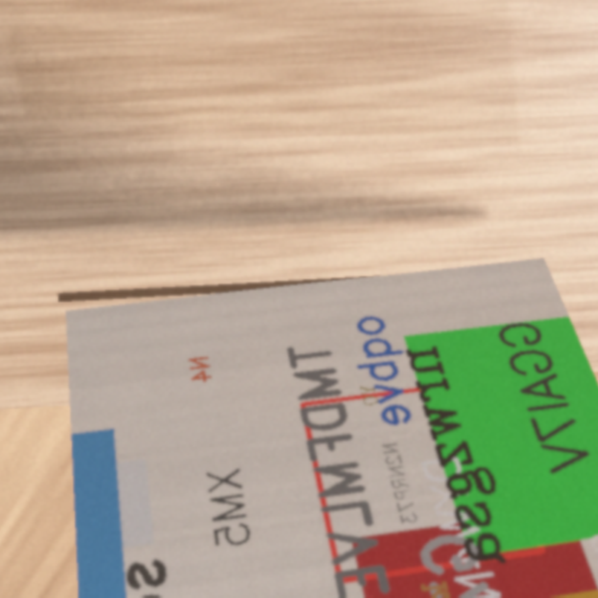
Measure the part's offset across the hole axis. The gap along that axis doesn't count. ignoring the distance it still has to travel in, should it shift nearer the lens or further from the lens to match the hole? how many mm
further from the lens, 5 mm
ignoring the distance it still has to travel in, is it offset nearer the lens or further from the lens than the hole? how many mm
nearer the lens, 5 mm
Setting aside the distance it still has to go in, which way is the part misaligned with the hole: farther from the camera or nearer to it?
Nearer
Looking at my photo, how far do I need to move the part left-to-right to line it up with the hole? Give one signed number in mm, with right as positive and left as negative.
-2 mm
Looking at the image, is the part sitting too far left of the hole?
No
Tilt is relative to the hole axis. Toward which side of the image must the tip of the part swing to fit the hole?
Right
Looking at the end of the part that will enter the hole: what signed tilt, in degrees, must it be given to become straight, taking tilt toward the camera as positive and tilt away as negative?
-15°
